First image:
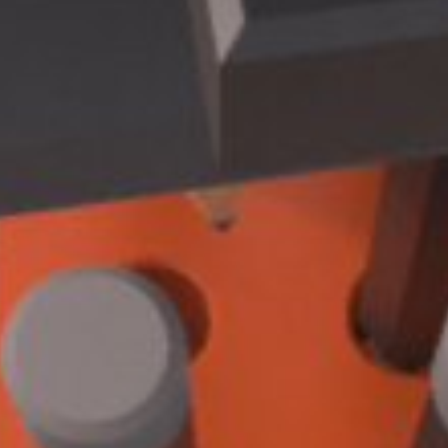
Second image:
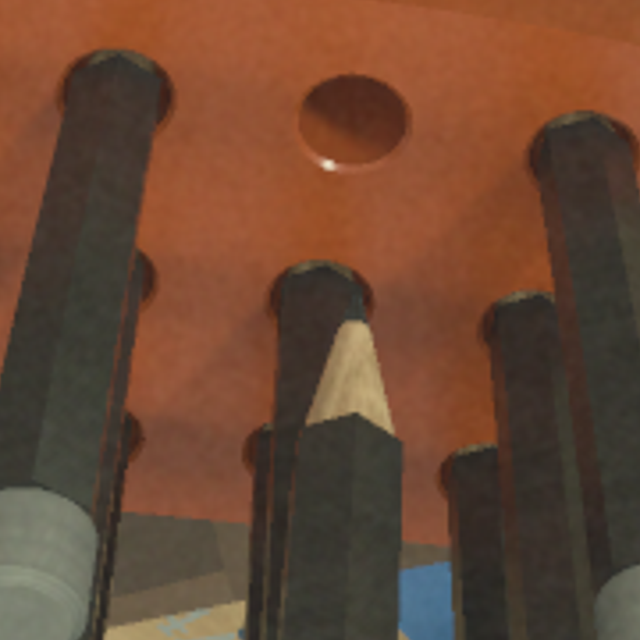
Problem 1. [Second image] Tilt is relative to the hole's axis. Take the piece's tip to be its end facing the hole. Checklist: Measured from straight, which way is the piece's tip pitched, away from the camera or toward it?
The tip is pitched 2° away from the camera.

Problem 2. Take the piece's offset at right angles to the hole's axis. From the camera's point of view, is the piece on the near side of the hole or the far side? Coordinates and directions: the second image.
The far side.

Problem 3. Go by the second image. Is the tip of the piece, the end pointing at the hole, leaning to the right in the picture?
Yes
